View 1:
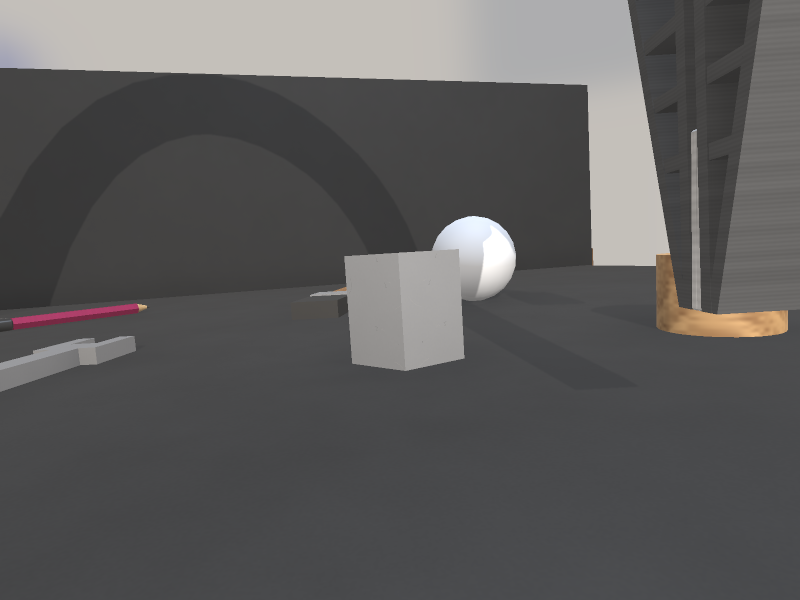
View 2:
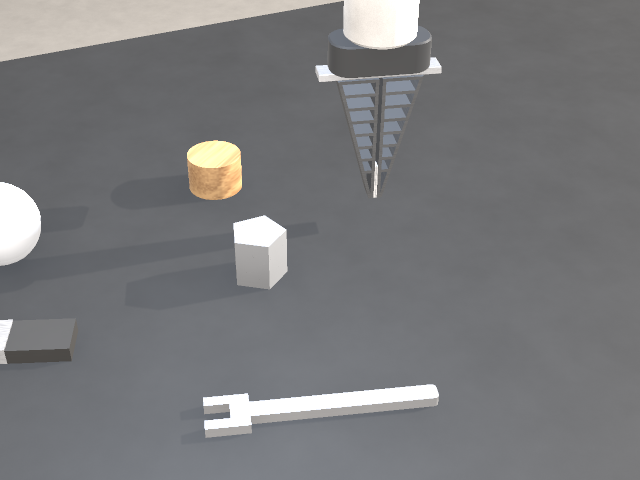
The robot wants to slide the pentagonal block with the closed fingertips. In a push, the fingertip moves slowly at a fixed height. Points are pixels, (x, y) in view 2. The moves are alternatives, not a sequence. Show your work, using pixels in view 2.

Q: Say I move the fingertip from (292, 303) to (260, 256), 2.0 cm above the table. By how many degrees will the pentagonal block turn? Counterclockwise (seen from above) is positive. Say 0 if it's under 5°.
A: Center of mass: (258, 252)
The line of the push goes through the center of mass.
That leaves almost no lever to turn it.
Answer: 0

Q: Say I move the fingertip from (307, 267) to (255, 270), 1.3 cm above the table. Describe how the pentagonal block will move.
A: Center of mass: (258, 252)
Looking along the push, its line passes 1.3 cm left of the center of mass.
Pushing on the left turns it clockwise.
Answer: It slides, and turns clockwise by about 35° (seen from above).

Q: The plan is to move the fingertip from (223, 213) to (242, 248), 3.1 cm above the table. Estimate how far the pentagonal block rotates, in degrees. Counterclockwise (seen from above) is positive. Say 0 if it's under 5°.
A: Center of mass: (258, 252)
Looking along the push, its line passes 1.4 cm right of the center of mass.
Pushing on the right turns it counterclockwise.
Answer: 47

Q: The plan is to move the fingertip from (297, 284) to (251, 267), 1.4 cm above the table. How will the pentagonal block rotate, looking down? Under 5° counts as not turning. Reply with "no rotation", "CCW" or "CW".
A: Center of mass: (258, 252)
Looking along the push, its line passes 1.2 cm left of the center of mass.
Pushing on the left turns it clockwise.
Answer: CW

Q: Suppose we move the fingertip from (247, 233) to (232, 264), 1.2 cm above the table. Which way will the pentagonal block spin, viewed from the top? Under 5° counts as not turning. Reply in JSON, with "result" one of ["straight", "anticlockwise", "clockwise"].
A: Center of mass: (258, 252)
Looking along the push, its line passes 1.9 cm right of the center of mass.
Pushing on the right turns it counterclockwise.
Answer: {"result": "anticlockwise"}
